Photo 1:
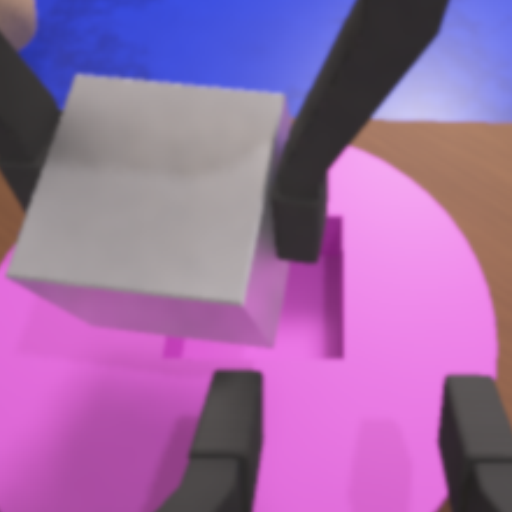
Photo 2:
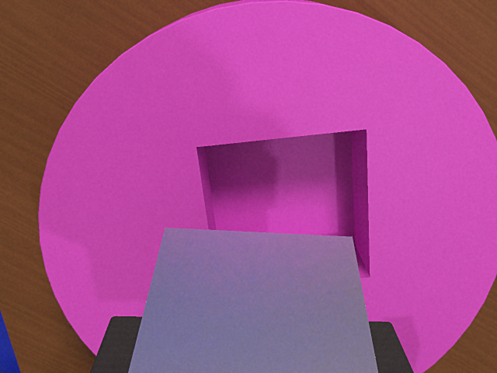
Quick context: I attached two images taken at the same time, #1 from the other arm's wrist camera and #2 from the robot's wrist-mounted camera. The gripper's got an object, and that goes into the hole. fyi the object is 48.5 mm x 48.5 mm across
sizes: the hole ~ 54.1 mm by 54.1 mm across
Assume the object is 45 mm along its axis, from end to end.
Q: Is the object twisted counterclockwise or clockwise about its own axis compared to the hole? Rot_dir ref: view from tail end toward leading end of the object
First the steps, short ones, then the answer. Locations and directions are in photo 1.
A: Across its leading end, its midline runs from [120, 241] to [287, 260]
Matched to the hole, that would run from [117, 252] to [289, 249]
So it's rolled about 8° clockwise
Final answer: clockwise
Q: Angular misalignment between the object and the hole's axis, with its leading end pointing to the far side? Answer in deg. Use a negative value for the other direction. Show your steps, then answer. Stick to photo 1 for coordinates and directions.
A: Leading end at [203, 250]
30 mm back along its center line: [172, 207]
If it were straight, that would be at [185, 180]
The difference has a component of 21.5 px to the near side
At about 3.28 px/mm, that's 21.5 / 3.28 = 6.6 mm
Its tail end leans asin(6.6 / 30) = 13° that way, so its leading end points to the far side
Final answer: 13
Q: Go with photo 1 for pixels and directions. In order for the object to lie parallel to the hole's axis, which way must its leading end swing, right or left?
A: left
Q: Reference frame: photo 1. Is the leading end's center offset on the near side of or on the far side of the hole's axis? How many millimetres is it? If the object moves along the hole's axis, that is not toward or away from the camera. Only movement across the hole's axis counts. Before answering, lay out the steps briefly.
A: Photo 1: leading end at [203, 250], hole at [260, 280]
Photo 2: leading end at [254, 294], hole at [287, 215]
Let g be the gap along the axis, d the offset away from photo 1's camera, and s the offset to the right in photo 1
s ≈ -14.8 mm
In photo 1 it looks 10.3 mm out along the axis: 0.52 g + 0.85 d + 0.06 s = 10.3
In photo 2 it looks 20.3 mm out along the axis: 0.42 g - 0.9 d - 0.12 s = 20.3
Solving: g = 31.3 mm, d = -6.0 mm
Final answer: near side, 6.0 mm
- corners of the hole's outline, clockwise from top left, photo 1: [187, 212], [343, 215], [344, 359], [161, 358]
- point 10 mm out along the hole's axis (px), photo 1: [258, 264]
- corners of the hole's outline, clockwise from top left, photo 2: [196, 147], [366, 129], [369, 277], [217, 292]
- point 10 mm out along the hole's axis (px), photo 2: [290, 228]
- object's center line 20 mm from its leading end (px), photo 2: [252, 353]
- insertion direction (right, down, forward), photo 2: [-0.02, -0.36, 0.93]
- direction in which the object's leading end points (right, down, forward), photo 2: [0.03, -0.58, 0.81]
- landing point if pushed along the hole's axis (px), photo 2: [252, 244]
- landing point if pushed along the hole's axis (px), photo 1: [216, 306]
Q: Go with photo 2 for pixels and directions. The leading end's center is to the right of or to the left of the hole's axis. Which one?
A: left
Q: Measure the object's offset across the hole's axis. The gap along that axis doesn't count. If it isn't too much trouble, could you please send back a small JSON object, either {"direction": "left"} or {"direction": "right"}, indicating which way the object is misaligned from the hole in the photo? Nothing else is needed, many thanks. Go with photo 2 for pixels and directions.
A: {"direction": "left"}
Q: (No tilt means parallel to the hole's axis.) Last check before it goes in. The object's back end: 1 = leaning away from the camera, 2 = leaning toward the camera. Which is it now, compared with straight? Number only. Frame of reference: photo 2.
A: 1
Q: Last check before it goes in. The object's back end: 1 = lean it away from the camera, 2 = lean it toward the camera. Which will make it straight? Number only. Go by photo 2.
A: 2
